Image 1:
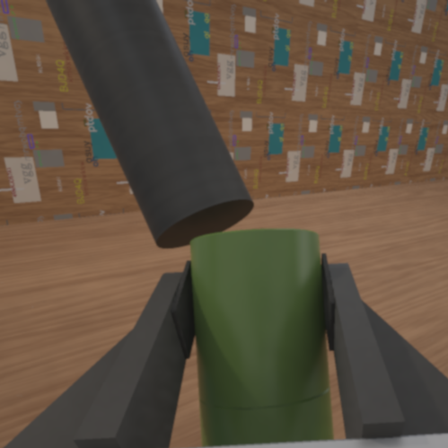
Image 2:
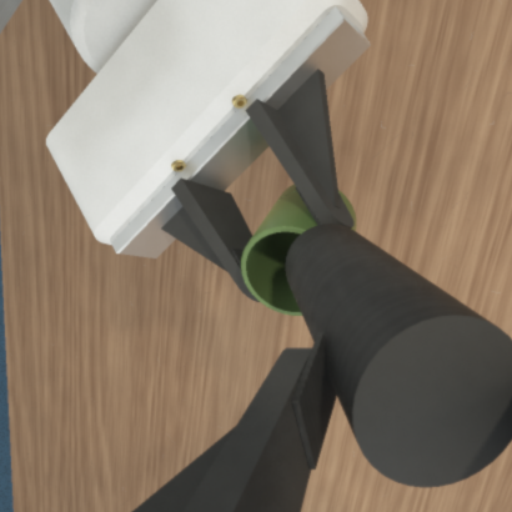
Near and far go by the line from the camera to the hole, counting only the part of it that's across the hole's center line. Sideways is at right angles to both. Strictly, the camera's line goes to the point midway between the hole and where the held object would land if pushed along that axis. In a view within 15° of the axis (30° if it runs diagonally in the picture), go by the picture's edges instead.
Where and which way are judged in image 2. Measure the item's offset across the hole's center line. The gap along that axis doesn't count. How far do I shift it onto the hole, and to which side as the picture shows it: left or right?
11.0 mm to the left
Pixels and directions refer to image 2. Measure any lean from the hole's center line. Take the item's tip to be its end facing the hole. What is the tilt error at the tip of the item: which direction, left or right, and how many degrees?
Left, 11°
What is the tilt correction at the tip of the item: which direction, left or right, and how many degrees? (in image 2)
Right, 11°
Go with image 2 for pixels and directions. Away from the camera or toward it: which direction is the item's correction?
Away from the camera.
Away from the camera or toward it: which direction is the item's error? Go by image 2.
Toward the camera.
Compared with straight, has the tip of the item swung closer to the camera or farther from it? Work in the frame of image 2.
farther
